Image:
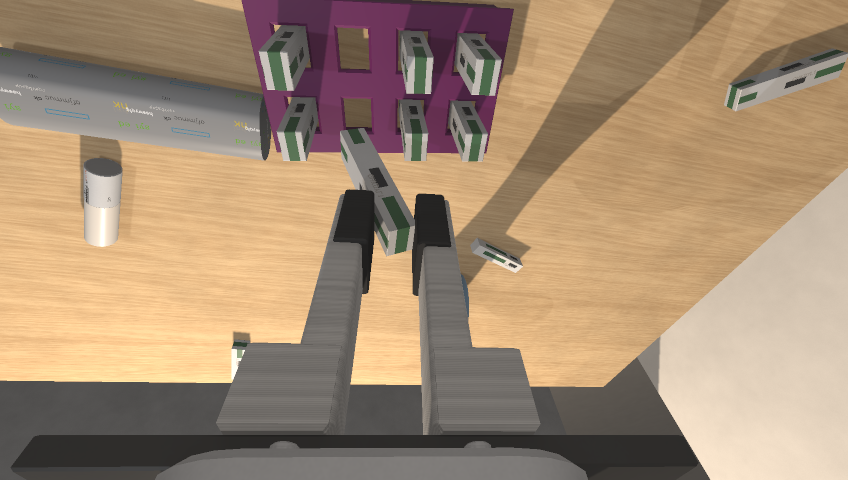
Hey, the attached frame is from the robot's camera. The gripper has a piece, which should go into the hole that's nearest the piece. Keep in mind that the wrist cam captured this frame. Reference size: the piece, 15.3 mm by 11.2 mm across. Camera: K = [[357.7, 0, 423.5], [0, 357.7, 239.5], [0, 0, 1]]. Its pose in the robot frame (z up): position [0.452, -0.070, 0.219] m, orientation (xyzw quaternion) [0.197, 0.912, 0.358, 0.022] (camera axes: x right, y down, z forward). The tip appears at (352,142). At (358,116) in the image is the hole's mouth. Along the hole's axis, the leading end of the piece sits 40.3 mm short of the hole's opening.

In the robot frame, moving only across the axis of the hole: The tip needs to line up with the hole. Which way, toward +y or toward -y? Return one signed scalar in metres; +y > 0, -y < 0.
0.004
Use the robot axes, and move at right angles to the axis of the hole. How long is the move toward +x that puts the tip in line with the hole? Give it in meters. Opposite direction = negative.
0.001
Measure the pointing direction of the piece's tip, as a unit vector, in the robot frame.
[0.22, -0.30, -0.93]
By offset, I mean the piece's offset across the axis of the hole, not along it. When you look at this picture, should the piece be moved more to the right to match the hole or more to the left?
right
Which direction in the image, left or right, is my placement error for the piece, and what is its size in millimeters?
Left, 2 mm
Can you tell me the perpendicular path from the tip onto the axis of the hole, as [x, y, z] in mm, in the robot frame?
[0.6, 3.9, 0.0]
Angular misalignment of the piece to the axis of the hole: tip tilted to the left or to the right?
left
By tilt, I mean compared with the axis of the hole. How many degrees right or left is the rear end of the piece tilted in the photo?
20.3° right.
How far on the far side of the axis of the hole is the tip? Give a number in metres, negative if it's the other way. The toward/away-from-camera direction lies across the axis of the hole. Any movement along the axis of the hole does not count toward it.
-0.004
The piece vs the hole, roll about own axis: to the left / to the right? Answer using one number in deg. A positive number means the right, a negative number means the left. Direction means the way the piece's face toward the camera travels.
2.0
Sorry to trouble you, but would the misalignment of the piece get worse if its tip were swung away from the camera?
No
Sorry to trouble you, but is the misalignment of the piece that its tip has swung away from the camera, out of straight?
No
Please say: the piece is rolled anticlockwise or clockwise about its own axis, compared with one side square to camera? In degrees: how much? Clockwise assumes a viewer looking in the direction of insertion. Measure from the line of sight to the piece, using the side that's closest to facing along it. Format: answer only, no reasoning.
clockwise, 21.1°
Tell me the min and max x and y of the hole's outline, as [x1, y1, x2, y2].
[343, 99, 372, 132]
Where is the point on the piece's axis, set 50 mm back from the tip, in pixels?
(389,217)
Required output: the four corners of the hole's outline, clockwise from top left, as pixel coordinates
(343,99), (370,99), (372,132), (346,132)
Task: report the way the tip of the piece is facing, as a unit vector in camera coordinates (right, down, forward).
[-0.41, -0.74, 0.54]
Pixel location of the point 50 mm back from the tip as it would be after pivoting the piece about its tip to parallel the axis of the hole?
(345,205)
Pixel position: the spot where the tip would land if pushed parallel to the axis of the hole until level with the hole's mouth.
(355,109)
